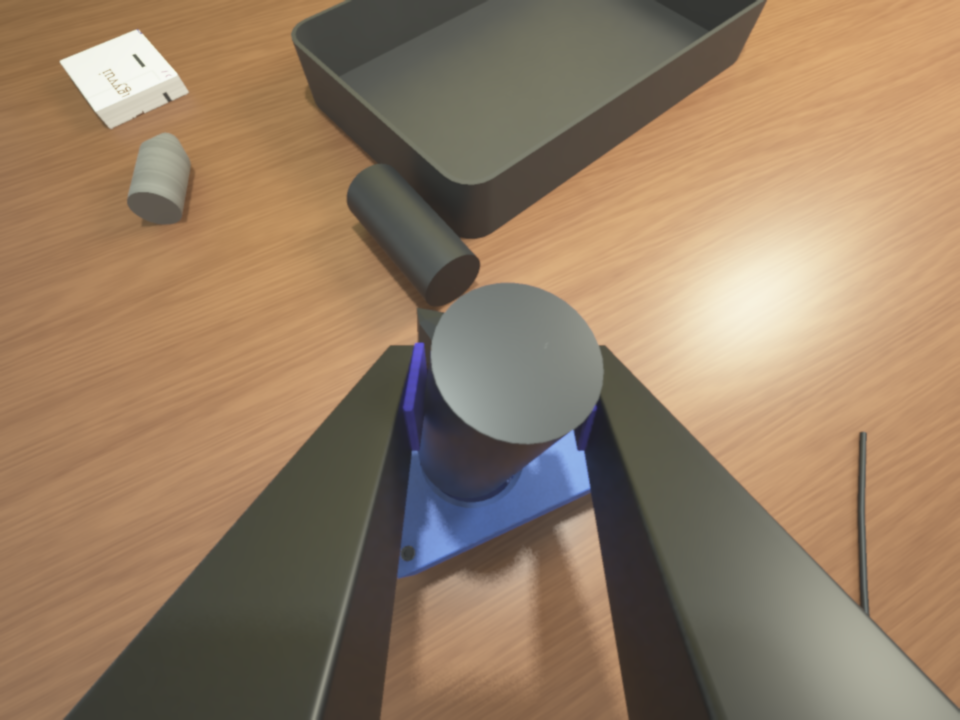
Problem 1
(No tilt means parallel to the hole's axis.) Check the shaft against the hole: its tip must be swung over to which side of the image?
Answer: Right
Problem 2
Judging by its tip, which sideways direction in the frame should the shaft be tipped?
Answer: Right
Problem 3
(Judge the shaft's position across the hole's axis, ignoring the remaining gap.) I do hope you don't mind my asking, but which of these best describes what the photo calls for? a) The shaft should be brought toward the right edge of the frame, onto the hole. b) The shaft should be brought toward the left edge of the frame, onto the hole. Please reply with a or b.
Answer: a
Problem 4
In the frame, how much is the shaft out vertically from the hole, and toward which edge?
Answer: 0.7 mm, toward the bottom edge
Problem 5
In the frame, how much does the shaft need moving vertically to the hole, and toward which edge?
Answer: 0.7 mm, toward the top edge
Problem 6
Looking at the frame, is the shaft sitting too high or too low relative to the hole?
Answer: Too low
